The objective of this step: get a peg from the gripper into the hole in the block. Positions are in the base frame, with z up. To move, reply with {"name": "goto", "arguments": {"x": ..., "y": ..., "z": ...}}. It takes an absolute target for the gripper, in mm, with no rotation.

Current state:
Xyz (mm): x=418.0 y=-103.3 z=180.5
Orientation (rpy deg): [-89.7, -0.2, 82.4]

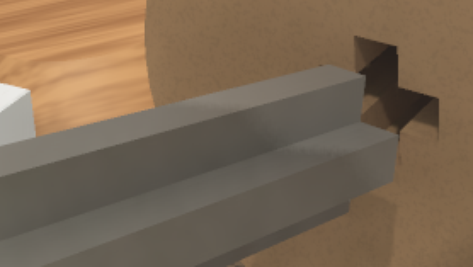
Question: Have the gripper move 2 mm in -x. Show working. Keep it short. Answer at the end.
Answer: Now at x=418.0 y=-103.3 z=180.5
Move by x=-2.0 y=0.0 z=0.0
x: 418.0 - 2.0 = 416.0
y: -103.3 + 0.0 = -103.3
z: 180.5 + 0.0 = 180.5
So: {"name": "goto", "arguments": {"x": 416.0, "y": -103.3, "z": 180.5}}
